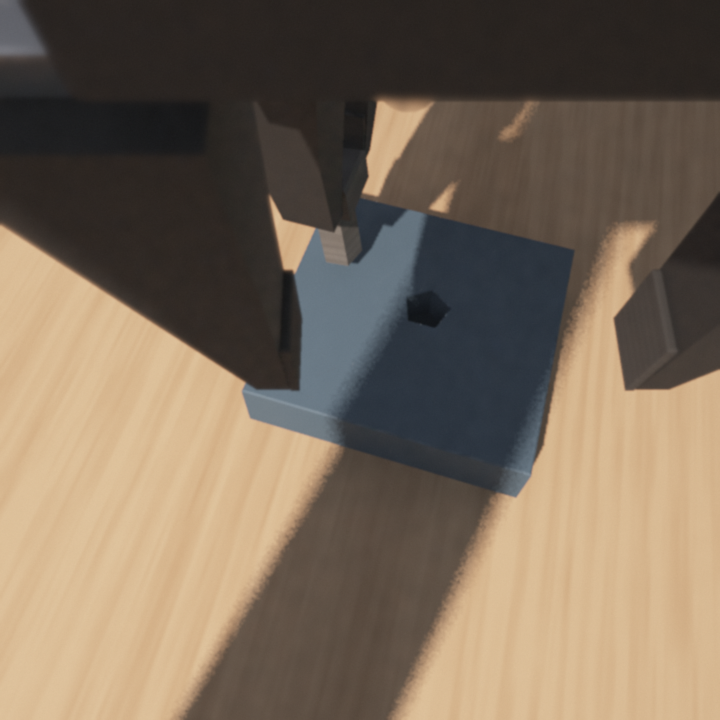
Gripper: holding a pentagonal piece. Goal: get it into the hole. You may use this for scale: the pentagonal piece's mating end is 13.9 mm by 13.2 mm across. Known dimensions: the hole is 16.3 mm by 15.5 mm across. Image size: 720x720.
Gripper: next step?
Tilt the pentagonal piece's top 7 degrees to the right, pivoting on its tip. Move the pentagonal piece 32.2 mm to the right and 18.2 mm nearer to the camera. Then push it straight in.
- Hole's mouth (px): (426, 308)
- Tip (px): (342, 251)
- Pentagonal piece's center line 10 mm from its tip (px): (338, 233)
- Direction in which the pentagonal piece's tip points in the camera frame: [0.11, 0.53, 0.84]
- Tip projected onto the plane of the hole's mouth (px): (342, 262)
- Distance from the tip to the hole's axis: 36.9 mm
